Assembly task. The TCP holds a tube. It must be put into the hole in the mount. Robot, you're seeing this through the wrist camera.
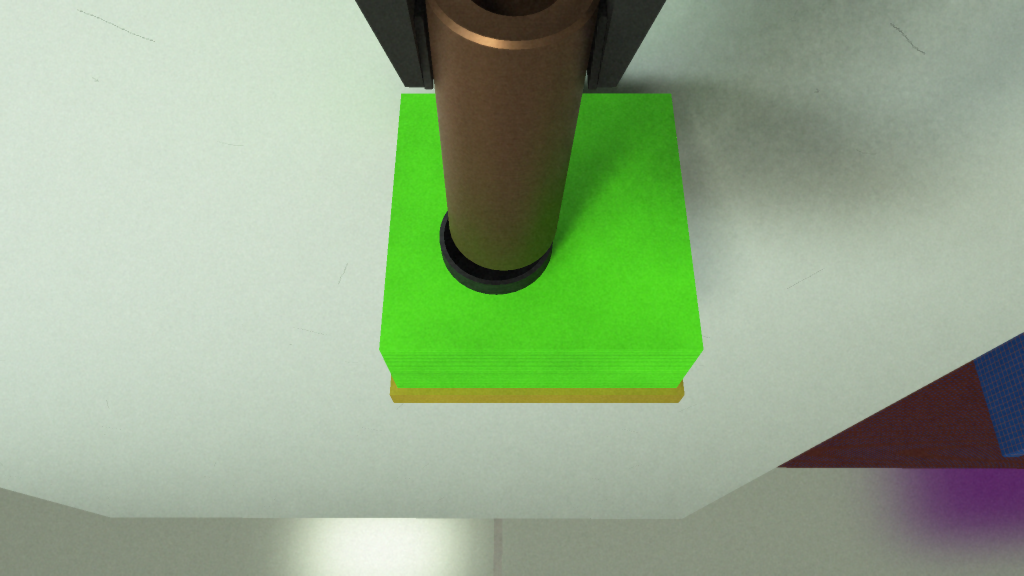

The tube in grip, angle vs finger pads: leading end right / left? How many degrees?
2° left
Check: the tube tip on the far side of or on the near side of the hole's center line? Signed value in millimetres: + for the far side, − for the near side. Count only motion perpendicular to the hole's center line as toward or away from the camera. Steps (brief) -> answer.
Leading end at [503, 221], hole at [496, 233]
Gap along the axis ≈ 7.4 mm
Pushed straight in, it lands at [503, 236]
Its miss has a component of 3.0 px to the near side
Scale that way ≈ 3.32 px/mm
Offset = 3.0 / 3.32 = 0.9 mm
Answer: -0.9
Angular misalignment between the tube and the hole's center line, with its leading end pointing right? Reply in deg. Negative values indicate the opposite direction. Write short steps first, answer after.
Leading end at [503, 221]
50 mm back along its center line: [508, 87]
If it were straight, that would be at [500, 80]
The difference has a component of 7.9 px right
At about 5.41 px/mm, that's 7.9 / 5.41 = 1.5 mm
Its rear end leans asin(1.5 / 50) = 2° that way, so its leading end points left
Answer: -2
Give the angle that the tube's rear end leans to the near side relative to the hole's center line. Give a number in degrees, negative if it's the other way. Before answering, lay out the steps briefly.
Leading end at [503, 221]
50 mm back along its center line: [508, 87]
If it were straight, that would be at [500, 80]
The difference has a component of 7.8 px to the near side
At about 4.19 px/mm, that's 7.8 / 4.19 = 1.9 mm
Its rear end leans asin(1.9 / 50) = 2° that way, so its leading end points to the far side
Answer: +2
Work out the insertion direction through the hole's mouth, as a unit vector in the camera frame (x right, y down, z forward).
[0.00, 0.42, 0.91]
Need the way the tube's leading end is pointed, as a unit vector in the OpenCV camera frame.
[-0.03, 0.39, 0.92]
